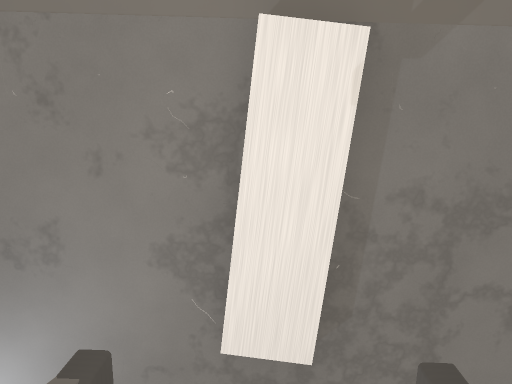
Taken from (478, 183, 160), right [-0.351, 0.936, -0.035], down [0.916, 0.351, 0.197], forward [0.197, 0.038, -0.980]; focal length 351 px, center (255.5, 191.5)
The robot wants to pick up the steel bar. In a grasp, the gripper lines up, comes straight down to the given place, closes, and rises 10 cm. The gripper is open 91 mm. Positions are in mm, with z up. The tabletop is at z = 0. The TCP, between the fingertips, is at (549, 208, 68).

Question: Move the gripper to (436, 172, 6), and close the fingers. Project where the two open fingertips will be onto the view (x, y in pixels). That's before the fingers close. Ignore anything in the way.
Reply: (167, 10) and (392, 12)

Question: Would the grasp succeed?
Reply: No

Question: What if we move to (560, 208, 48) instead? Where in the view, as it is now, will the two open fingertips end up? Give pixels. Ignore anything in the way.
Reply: (127, 358) and (378, 368)

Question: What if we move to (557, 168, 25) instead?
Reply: (62, 284) and (276, 291)

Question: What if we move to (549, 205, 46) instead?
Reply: (129, 326) and (382, 335)
